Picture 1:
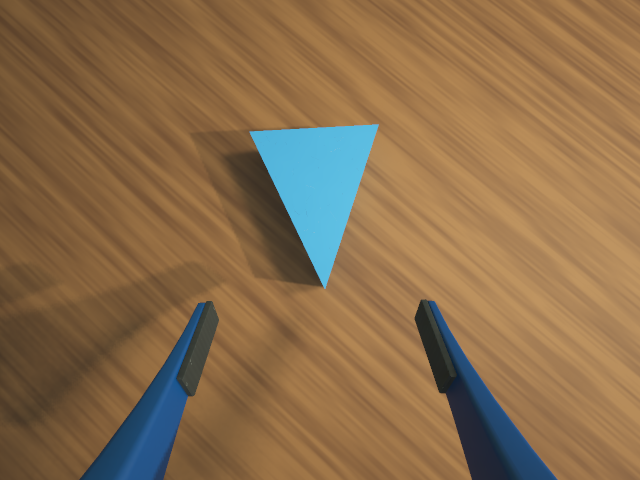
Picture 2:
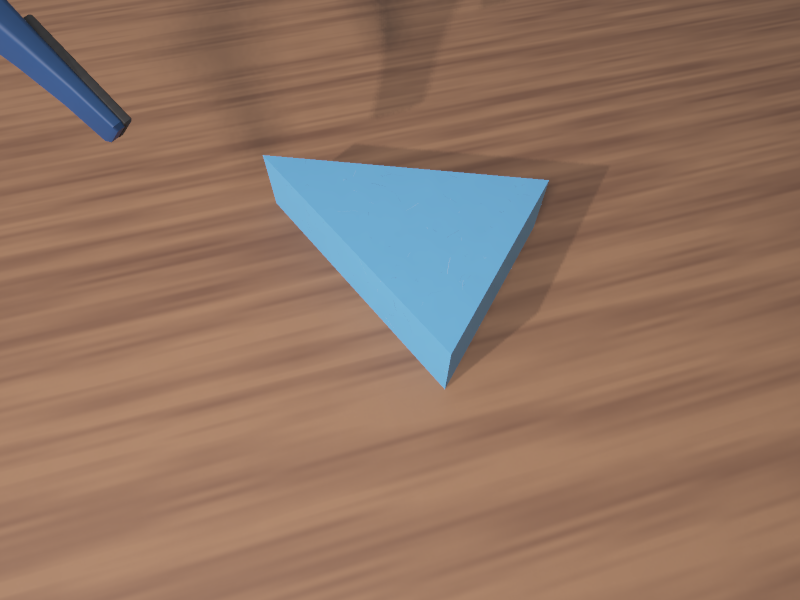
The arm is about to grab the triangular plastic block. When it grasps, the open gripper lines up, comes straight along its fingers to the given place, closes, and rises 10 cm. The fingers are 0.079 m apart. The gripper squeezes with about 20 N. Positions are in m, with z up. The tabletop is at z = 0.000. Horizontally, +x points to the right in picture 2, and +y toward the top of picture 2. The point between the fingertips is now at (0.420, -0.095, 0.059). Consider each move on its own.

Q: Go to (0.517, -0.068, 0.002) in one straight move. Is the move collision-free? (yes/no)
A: no

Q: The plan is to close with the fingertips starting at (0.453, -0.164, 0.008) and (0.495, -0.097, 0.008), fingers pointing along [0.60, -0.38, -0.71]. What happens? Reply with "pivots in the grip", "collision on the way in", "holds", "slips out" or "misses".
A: holds

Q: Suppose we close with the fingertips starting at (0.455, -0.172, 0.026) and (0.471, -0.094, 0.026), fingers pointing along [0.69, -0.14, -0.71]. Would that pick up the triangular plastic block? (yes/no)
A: no

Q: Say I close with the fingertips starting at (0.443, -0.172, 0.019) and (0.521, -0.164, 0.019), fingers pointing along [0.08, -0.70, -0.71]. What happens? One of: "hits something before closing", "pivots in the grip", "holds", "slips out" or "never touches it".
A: slips out

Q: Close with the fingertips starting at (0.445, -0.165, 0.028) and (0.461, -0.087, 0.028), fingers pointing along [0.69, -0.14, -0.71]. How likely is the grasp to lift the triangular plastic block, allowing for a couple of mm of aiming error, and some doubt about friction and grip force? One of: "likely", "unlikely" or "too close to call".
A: unlikely

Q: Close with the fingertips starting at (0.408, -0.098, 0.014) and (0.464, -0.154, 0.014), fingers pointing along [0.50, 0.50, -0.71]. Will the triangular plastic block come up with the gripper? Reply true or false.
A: false
